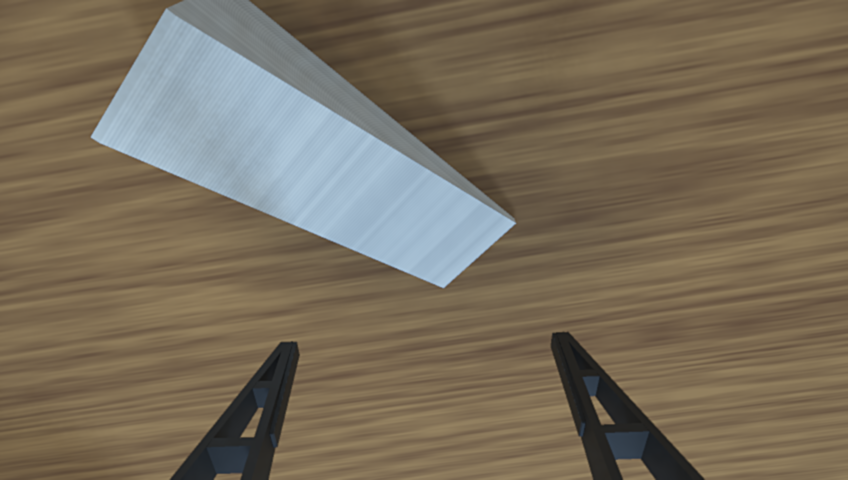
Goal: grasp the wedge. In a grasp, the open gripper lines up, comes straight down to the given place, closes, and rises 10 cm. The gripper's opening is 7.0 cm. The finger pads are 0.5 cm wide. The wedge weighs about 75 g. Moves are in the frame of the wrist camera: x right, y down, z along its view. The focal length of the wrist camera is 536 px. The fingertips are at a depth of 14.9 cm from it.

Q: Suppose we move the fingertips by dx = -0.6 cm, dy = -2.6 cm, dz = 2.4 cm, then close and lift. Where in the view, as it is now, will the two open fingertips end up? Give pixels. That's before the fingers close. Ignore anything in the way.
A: (296, 252) and (513, 245)

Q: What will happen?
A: It slips out of the fingers as they lift.

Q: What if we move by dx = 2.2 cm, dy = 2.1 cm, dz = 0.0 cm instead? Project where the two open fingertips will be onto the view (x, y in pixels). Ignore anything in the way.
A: (377, 422) and (629, 413)

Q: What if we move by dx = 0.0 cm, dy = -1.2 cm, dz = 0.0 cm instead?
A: (298, 304) and (550, 295)

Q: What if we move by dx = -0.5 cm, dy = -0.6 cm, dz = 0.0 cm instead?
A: (280, 326) and (532, 317)

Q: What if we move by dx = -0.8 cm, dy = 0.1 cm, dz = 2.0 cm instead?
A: (287, 337) and (508, 329)
